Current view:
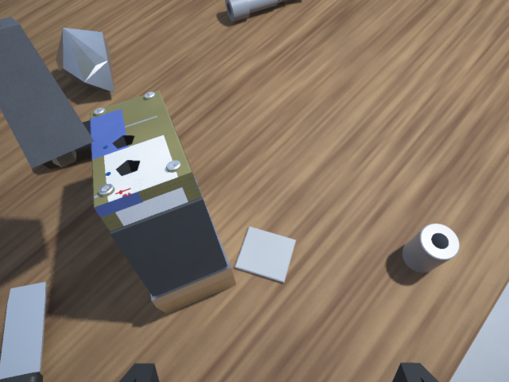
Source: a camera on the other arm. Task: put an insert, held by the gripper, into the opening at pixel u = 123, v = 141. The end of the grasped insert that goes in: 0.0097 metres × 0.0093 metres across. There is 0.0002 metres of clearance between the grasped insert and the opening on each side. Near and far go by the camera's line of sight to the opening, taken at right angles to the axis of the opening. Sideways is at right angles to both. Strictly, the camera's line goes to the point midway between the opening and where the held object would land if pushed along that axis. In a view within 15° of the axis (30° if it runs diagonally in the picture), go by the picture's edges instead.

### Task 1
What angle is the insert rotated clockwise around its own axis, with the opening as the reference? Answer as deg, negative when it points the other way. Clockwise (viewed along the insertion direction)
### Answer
-17
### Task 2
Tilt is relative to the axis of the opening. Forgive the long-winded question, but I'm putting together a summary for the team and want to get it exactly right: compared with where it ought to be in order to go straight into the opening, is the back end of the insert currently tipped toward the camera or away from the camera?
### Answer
Away
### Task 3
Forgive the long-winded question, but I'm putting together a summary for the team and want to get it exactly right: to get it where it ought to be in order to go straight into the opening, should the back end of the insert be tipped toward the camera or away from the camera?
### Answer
Toward
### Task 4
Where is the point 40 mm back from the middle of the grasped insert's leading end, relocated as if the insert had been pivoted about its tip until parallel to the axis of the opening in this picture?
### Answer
(6, 70)
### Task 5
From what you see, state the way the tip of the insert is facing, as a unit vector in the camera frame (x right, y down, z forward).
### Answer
[0.13, 0.76, 0.64]
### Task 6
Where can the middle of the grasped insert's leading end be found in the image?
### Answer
(66, 160)
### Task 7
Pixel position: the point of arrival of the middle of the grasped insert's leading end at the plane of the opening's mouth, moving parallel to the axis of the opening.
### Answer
(67, 161)
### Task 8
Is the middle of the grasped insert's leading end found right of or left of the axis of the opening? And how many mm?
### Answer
left, 24 mm
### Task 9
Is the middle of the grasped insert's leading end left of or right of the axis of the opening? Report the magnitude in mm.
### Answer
left, 24 mm
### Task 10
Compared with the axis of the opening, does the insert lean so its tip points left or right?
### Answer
left
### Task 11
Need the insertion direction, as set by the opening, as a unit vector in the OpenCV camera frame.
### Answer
[0.16, 0.71, 0.68]
